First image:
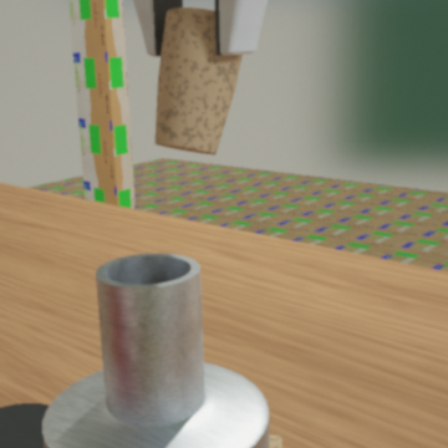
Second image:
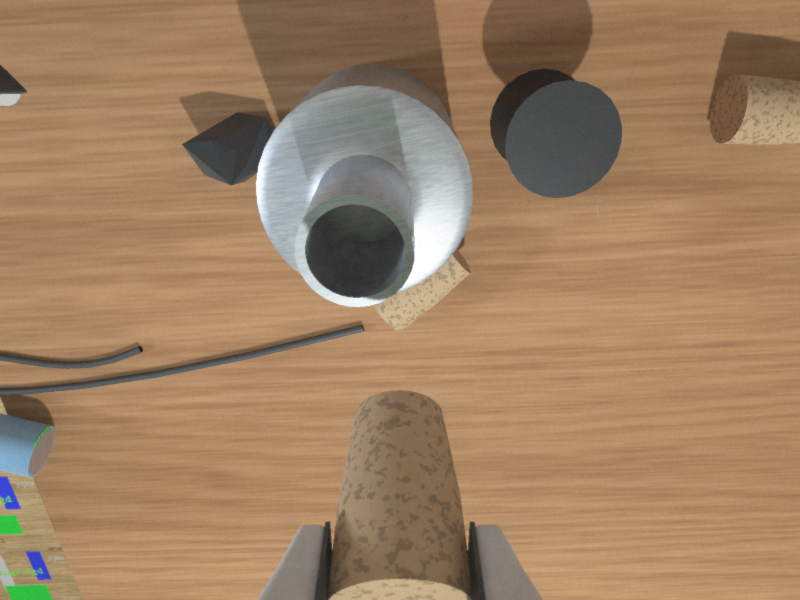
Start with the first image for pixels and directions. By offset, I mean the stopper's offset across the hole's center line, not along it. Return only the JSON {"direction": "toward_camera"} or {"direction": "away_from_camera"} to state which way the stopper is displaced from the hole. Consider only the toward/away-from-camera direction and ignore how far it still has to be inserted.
{"direction": "away_from_camera"}
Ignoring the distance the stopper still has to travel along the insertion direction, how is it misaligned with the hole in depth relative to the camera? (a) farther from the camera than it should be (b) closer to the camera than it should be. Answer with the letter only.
a
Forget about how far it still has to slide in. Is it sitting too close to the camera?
No
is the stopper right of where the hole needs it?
yes
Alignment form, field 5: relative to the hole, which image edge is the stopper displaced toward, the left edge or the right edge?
Right edge
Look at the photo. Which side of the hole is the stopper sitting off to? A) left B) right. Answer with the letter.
B
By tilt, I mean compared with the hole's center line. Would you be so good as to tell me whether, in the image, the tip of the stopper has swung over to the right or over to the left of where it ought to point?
It has swung 13° over to the left.
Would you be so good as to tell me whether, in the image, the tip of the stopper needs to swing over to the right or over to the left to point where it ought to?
It needs to swing 13° over to the right.
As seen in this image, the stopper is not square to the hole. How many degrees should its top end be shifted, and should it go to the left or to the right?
13 degrees, to the left
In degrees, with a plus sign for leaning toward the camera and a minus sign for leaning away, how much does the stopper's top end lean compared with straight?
-12°
